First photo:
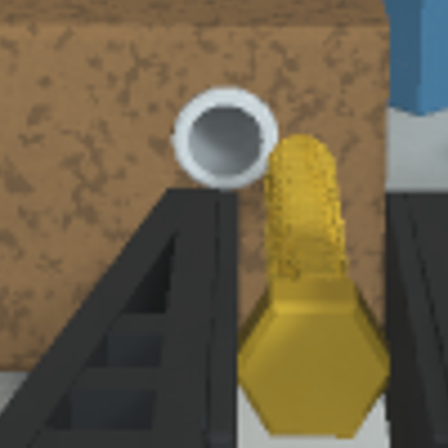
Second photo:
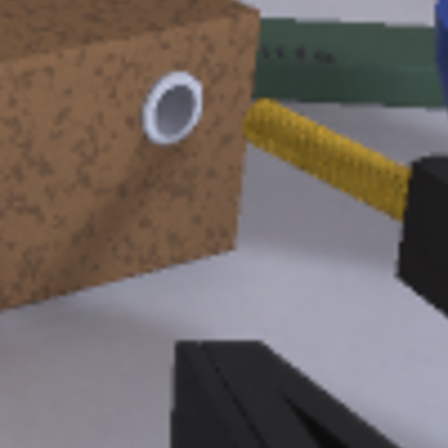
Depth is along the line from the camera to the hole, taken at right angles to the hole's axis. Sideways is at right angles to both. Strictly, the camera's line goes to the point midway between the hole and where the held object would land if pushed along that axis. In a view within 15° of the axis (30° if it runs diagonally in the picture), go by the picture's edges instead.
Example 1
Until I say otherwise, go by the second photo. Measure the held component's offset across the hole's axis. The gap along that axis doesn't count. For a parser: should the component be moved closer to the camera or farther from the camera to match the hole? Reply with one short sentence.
It should be moved closer to the camera.
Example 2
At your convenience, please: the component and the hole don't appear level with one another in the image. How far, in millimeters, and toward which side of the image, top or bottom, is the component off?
Toward the top, 4 mm
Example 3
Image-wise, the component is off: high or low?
High
